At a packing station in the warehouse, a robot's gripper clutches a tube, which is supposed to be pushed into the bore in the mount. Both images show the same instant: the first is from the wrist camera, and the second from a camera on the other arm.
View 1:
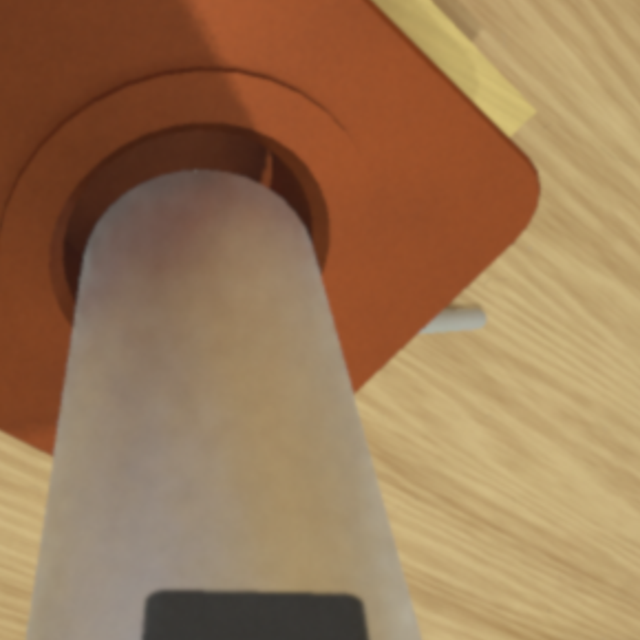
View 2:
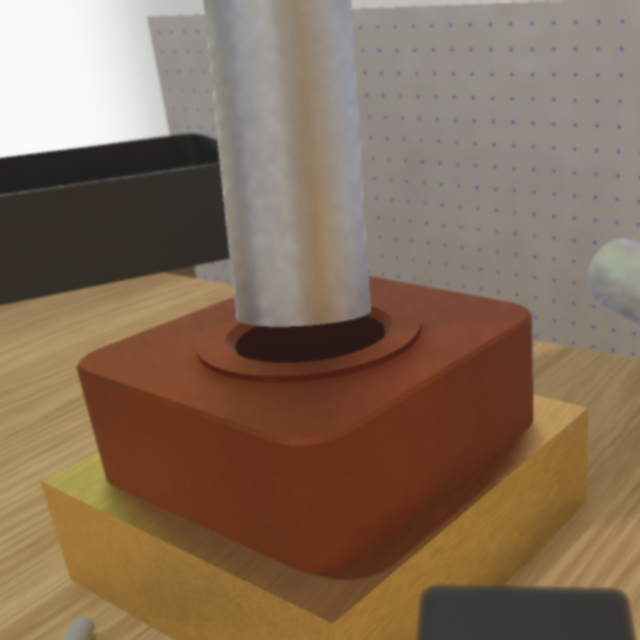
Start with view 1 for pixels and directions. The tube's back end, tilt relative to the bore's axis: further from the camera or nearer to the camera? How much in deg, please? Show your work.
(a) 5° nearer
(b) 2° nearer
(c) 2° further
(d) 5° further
Tip at (199, 276)
50 mm back along its center line: (215, 549)
If it were straight, that would be at (313, 554)
The difference has a component of 33.2 px nearer to the camera
At about 7.12 px/mm, that's 33.2 / 7.12 = 4.7 mm
Its back end leans asin(4.7 / 50) = 5° that way, so its tip points further from the camera
Final answer: a
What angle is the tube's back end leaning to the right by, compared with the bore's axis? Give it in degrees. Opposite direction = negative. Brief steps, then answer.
Tip at (199, 276)
50 mm back along its center line: (215, 549)
If it were straight, that would be at (313, 554)
The difference has a component of 87.6 px to the left
At about 10.78 px/mm, that's 87.6 / 10.78 = 8.1 mm
Its back end leans asin(8.1 / 50) = 9° that way, so its tip points to the right
Final answer: -9
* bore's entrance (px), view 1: (193, 256)
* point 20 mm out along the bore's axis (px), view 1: (227, 338)
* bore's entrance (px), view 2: (310, 329)
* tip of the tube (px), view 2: (304, 314)
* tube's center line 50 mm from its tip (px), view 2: (286, 95)
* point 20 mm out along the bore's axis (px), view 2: (299, 249)
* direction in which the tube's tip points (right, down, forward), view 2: [0.03, 0.97, 0.25]
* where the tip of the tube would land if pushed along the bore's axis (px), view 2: (306, 329)
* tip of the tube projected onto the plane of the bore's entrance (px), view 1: (193, 261)
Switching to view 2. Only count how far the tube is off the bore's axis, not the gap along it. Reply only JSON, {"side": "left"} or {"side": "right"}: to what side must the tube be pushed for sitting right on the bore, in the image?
{"side": "right"}
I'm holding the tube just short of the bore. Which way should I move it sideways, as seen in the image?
Right.
